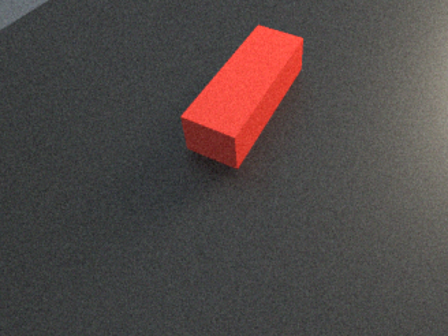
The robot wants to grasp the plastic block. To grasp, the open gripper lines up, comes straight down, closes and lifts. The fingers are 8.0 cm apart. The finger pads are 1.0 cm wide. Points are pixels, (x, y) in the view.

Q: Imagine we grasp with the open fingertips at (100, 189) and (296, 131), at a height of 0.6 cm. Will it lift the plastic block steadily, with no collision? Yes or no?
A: No
